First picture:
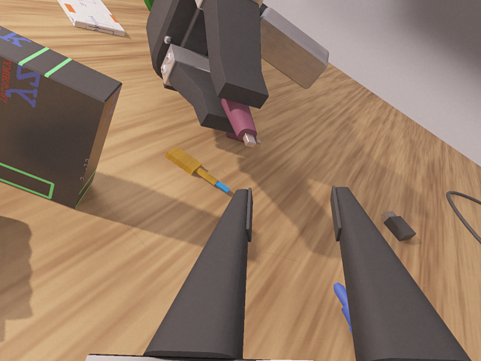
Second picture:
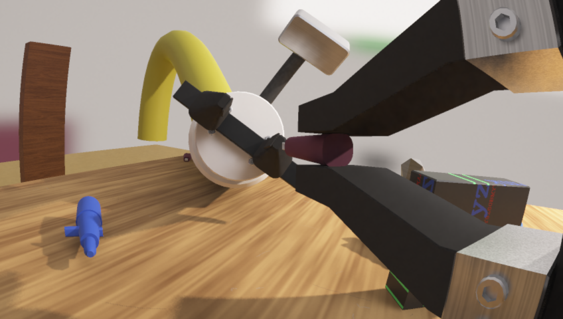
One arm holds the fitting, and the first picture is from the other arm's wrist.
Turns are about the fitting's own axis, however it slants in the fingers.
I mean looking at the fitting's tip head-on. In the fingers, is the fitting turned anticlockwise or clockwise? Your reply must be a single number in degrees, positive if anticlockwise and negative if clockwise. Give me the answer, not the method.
-3

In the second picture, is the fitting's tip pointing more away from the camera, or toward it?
away

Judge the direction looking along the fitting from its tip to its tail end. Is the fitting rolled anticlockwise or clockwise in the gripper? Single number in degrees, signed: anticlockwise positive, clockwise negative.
-3

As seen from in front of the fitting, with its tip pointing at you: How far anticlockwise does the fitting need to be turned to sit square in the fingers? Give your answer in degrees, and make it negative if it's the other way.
3
